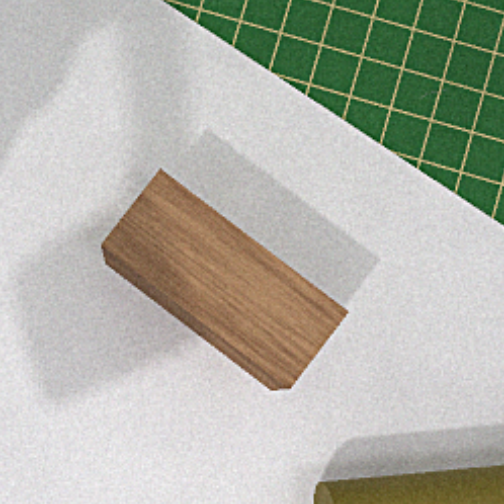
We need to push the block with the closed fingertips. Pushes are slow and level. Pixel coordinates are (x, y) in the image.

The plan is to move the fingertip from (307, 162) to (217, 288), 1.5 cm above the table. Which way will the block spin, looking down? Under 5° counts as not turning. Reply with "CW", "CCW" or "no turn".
no turn
